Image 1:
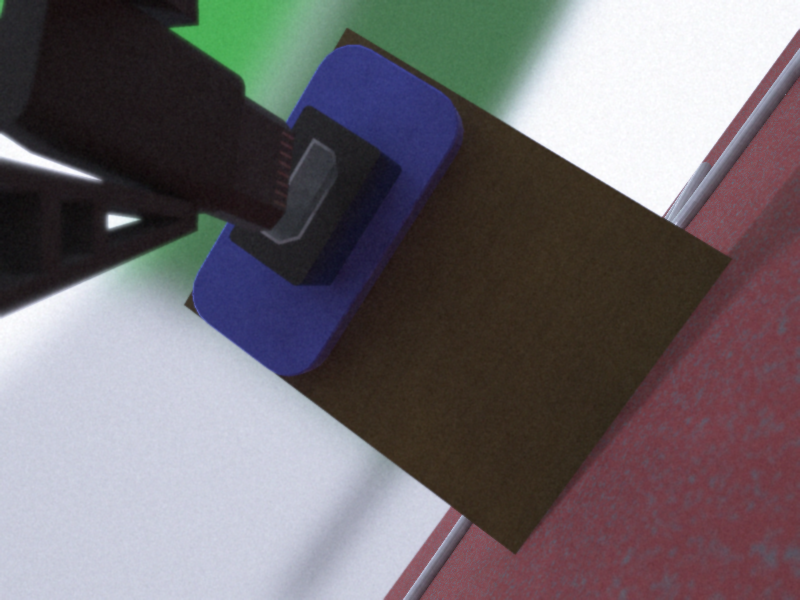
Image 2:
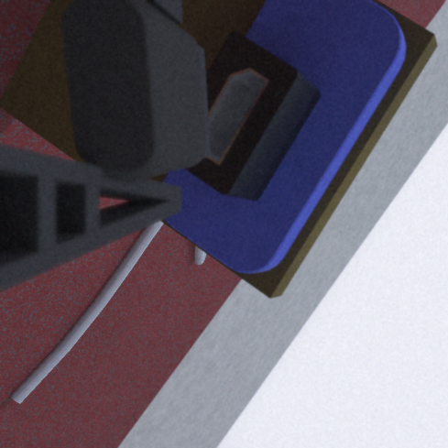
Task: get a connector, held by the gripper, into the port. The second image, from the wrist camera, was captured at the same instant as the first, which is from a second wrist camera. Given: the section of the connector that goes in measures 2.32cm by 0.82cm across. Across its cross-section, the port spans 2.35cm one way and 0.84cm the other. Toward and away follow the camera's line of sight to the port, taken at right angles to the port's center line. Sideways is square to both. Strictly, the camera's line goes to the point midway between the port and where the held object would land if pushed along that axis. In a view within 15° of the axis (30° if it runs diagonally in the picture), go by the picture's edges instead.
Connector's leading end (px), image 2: (189, 104)
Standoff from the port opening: 17.6 mm
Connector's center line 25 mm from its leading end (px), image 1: (178, 125)
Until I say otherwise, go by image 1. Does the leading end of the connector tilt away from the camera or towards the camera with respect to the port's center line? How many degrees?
18.9 degrees towards
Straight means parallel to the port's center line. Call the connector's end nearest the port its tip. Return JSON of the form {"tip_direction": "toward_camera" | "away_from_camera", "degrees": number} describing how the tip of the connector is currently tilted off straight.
{"tip_direction": "toward_camera", "degrees": 18.9}
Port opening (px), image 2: (228, 113)
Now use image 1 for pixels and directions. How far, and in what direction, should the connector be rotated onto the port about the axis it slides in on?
32.8 degrees clockwise
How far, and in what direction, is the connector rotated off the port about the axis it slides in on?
32.8 degrees counterclockwise
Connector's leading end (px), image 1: (275, 175)
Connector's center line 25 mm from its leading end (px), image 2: (160, 97)
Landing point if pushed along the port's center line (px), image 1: (308, 188)
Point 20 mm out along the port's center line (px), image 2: (189, 93)
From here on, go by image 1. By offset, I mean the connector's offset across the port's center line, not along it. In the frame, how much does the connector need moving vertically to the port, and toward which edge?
2.1 mm, toward the bottom edge
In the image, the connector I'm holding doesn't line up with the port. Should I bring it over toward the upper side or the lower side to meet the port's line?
lower
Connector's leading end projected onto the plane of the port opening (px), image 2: (223, 120)
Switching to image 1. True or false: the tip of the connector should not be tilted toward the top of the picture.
False
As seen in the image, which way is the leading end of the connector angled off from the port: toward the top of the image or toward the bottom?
bottom
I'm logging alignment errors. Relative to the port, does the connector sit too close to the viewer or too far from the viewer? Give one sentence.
It sits too close to the viewer.
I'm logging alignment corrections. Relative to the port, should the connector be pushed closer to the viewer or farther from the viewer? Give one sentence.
It should be pushed farther from the viewer.
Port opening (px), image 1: (302, 196)
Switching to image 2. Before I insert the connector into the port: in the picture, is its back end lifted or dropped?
Dropped
